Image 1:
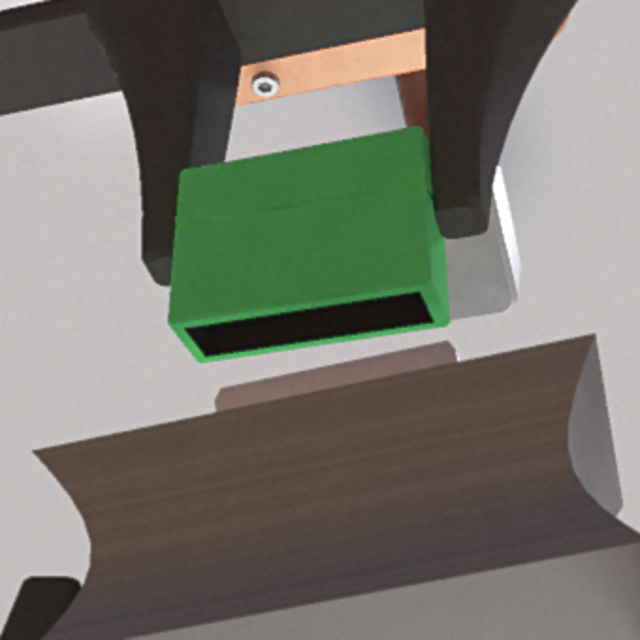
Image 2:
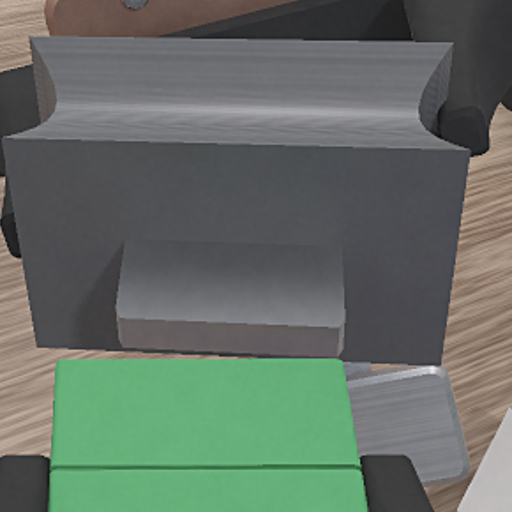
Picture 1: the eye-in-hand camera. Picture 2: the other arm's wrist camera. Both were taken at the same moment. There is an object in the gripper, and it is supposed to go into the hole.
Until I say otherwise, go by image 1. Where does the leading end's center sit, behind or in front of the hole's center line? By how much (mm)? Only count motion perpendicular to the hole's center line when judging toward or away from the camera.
3.1 mm in front
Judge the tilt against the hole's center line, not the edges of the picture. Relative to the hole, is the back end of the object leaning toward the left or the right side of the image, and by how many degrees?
Toward the right side, 6.0 degrees
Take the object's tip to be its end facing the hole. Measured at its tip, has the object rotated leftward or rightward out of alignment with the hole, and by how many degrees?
Leftward, 6.0°
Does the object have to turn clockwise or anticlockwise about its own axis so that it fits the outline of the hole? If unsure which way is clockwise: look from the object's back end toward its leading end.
anticlockwise
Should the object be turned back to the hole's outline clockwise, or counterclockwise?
counterclockwise
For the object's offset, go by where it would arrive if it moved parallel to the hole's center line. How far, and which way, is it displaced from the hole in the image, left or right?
3.6 mm right
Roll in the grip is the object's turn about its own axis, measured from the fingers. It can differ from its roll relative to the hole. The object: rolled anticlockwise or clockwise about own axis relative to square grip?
anticlockwise
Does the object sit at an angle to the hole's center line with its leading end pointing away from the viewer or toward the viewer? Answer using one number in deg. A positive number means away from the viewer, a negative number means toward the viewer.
1.5
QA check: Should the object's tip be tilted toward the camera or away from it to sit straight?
The tip should be tilted 1.5° toward the camera.
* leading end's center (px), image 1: (338, 376)
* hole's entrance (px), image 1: (308, 325)
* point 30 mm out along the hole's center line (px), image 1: (305, 567)
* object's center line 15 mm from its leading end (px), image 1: (353, 496)
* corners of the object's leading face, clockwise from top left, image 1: (220, 387), (447, 340), (455, 364), (234, 410)
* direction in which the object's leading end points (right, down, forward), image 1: [-0.09, -0.75, 0.66]
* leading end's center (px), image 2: (228, 337)
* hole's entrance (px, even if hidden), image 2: (197, 386)
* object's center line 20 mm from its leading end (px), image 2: (234, 220)
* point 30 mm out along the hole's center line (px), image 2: (187, 203)
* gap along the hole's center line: 8.5 mm
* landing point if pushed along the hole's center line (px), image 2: (233, 395)
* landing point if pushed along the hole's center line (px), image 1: (338, 312)
